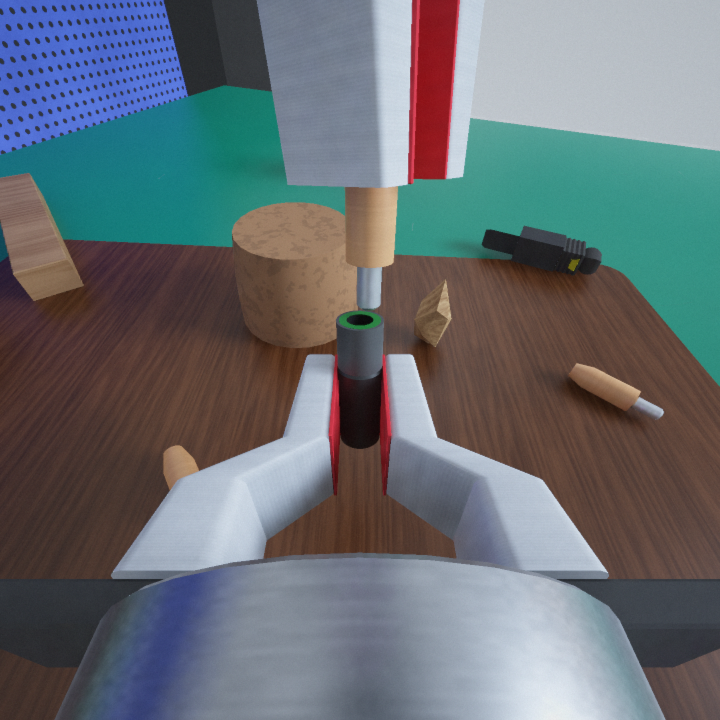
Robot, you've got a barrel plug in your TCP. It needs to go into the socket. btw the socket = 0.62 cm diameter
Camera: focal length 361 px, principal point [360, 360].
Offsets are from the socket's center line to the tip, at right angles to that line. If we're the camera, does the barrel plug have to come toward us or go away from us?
toward us
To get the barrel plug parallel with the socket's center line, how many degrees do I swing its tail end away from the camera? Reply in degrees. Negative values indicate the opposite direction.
0.8
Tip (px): [368, 307]
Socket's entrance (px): [359, 319]
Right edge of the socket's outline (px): [373, 319]
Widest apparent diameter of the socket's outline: 27 px
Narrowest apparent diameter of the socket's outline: 11 px
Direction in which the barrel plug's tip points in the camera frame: [-0.01, 0.85, 0.53]
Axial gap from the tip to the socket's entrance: 2.1 mm
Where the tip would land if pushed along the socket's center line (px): [368, 315]
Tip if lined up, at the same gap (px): [359, 311]
